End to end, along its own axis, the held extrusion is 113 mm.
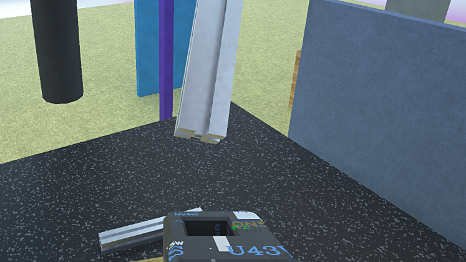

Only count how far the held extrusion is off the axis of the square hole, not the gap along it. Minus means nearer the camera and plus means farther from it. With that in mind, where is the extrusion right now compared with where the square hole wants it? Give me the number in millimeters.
-6.8 mm
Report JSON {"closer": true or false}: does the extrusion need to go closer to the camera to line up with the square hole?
{"closer": false}
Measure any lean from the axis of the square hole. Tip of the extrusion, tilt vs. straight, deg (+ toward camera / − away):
20°
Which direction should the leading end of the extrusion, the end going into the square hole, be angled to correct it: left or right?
right
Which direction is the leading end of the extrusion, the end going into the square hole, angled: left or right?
left
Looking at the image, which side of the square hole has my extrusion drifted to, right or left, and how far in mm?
Left, 3.4 mm
